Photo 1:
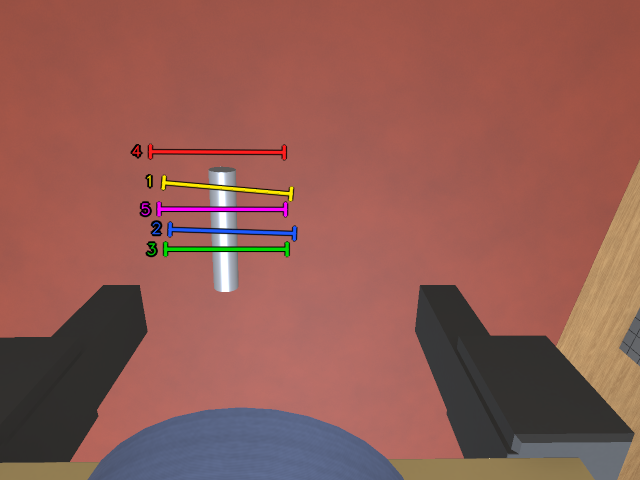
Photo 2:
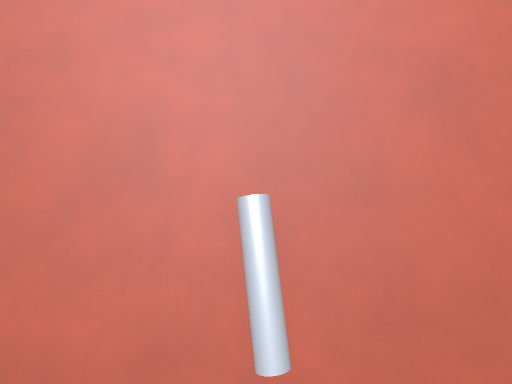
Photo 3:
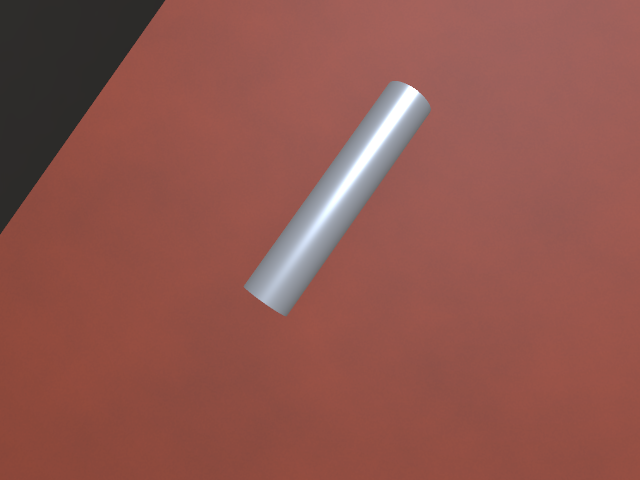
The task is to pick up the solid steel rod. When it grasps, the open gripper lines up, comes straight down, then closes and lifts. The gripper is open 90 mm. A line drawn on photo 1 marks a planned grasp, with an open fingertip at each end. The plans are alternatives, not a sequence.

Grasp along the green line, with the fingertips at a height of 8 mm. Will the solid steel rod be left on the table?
No.

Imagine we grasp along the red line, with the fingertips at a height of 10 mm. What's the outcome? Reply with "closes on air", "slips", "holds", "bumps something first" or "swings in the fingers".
closes on air
